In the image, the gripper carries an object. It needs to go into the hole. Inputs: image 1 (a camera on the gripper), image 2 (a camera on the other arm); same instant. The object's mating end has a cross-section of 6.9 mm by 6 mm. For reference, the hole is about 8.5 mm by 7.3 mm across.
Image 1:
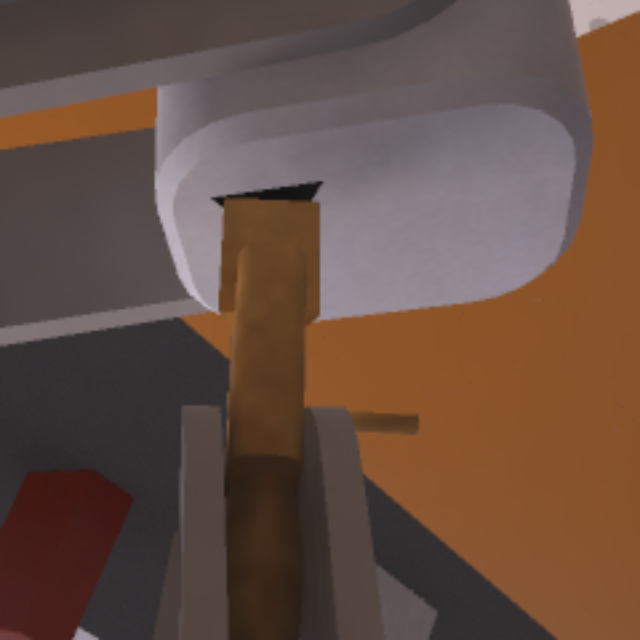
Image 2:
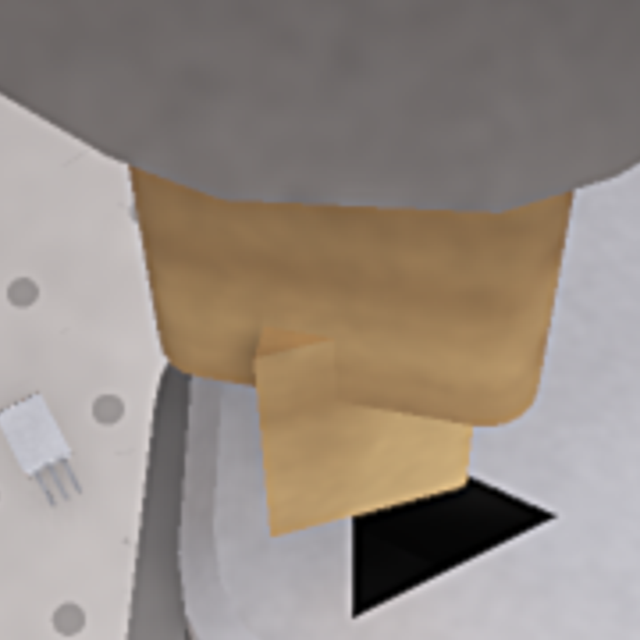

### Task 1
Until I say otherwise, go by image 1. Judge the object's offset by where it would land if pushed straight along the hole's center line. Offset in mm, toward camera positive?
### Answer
2.5 mm
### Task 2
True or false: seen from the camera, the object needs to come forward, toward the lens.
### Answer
False
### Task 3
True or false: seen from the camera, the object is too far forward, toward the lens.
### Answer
True
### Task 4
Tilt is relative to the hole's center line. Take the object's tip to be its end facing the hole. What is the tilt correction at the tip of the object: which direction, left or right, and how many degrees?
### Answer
Left, 2.8°
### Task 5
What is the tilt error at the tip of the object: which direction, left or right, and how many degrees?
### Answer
Right, 2.8°
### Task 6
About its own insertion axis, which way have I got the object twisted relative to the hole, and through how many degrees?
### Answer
Clockwise, through 12.5 degrees.
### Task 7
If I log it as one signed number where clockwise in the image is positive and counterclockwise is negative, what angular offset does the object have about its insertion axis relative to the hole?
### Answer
12.5°
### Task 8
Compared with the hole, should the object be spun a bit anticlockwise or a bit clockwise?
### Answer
anticlockwise
